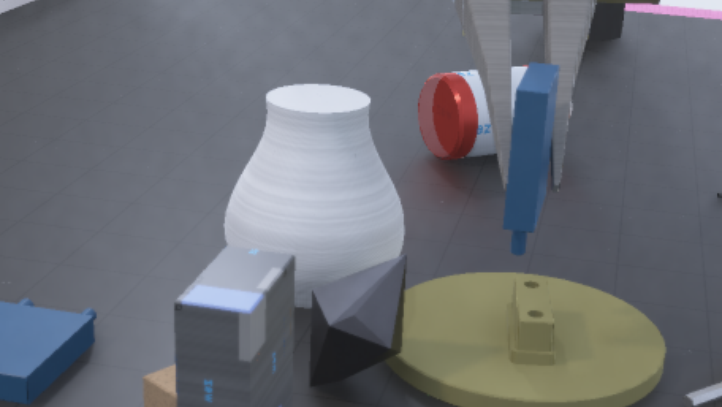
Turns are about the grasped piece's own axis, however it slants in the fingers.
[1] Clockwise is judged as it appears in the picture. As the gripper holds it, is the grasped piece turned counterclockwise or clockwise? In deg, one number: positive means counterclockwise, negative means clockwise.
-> -9.7
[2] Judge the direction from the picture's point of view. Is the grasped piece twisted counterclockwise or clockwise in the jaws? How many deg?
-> 9.7° clockwise
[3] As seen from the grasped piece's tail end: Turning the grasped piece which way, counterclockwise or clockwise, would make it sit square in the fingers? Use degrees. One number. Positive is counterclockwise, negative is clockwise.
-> 9.7
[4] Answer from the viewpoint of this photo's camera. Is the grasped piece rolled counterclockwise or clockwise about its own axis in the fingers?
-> clockwise
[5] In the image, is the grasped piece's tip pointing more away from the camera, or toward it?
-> away
